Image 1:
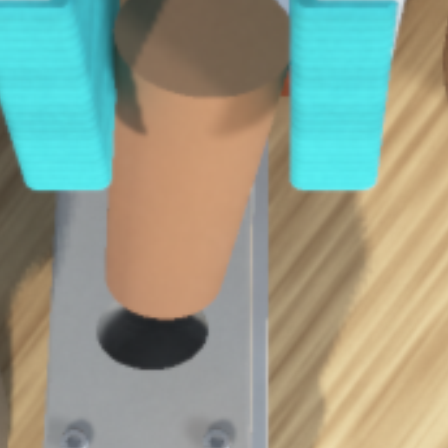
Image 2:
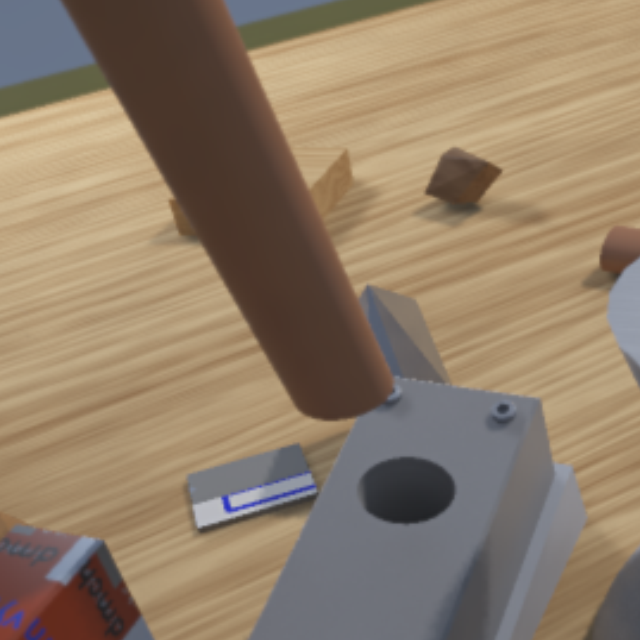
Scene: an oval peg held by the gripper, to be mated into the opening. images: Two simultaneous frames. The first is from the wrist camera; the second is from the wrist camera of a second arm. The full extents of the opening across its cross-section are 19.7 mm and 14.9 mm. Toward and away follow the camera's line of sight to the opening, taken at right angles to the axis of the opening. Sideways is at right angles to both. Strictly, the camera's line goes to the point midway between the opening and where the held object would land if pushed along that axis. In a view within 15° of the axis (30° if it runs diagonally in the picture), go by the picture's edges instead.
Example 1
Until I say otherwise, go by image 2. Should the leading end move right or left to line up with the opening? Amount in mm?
Right, 2.7 mm

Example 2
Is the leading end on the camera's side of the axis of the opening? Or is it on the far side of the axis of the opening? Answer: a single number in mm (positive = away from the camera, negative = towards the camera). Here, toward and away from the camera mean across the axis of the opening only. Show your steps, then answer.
Image 2: leading end at x=342, y=390, opening at x=405, y=489
Image 1: leading end at x=164, y=276, opening at x=152, y=329
Let g be the gap along the axis, d the offset away from image 2's camera, and s the offset to the right in image 2
s ≈ -2.7 mm
In image 2 it looks 19.0 mm out along the axis: 0.61 g + 0.79 d + 0.01 s = 19.0
In image 1 it looks 7.8 mm out along the axis: 0.33 g - 0.83 d - 0.44 s = 7.8
Solving: g = 27.4 mm, d = 2.9 mm
=> 2.9

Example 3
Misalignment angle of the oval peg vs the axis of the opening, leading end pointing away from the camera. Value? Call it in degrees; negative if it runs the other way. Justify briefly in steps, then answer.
Leading end at x=342, y=390
50 mm back along its center line: x=187, y=88
If it were straight, that would be at x=209, y=108
The difference has a component of 31.9 px away from the camera
At about 4.46 px/mm, that's 31.9 / 4.46 = 7.2 mm
Its back end leans asin(7.2 / 50) = 8° that way, so its leading end points towards the camera
=> -8

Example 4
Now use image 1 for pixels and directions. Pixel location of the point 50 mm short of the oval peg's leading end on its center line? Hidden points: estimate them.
x=181, y=172

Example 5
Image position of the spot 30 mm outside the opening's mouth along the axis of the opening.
x=137, y=268

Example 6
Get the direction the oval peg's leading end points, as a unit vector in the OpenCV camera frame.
[-0.12, 0.24, 0.96]

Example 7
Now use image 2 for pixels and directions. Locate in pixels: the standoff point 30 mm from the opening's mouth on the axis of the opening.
x=358, y=383

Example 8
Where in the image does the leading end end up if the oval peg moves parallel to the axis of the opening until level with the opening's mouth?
x=387, y=484

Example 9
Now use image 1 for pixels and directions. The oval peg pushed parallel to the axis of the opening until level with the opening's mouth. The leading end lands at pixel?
x=174, y=331
